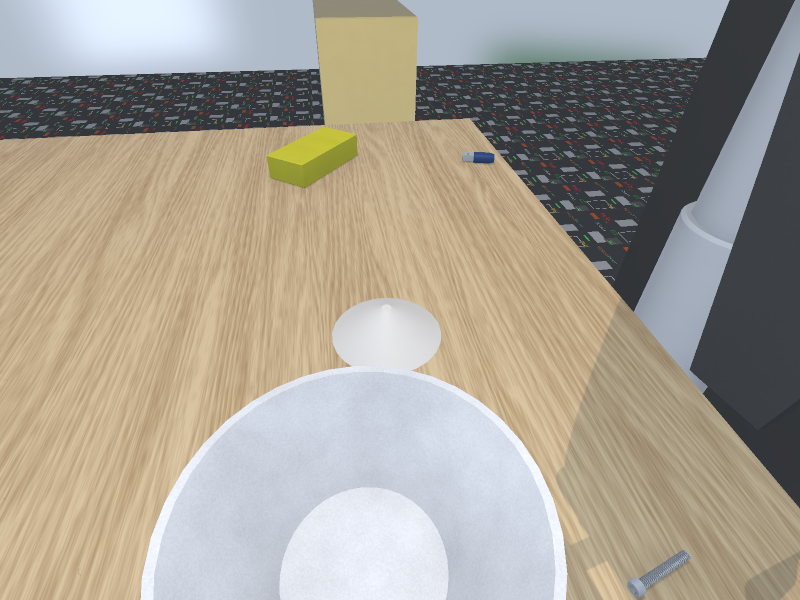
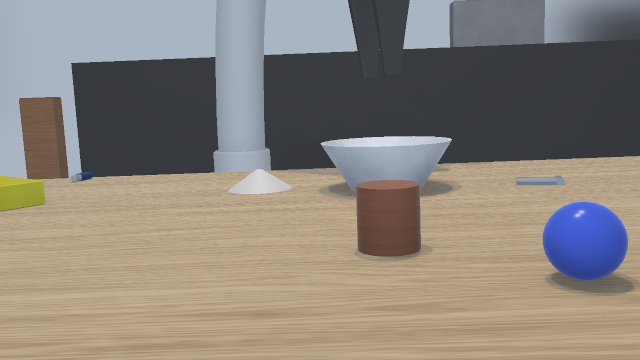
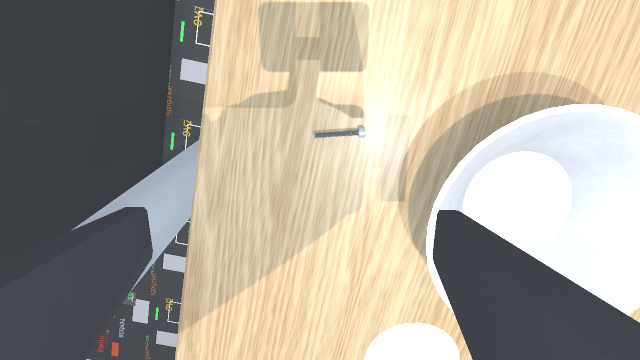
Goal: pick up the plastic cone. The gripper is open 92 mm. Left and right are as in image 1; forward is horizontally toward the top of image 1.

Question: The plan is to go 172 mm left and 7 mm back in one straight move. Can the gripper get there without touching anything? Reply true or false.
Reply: true
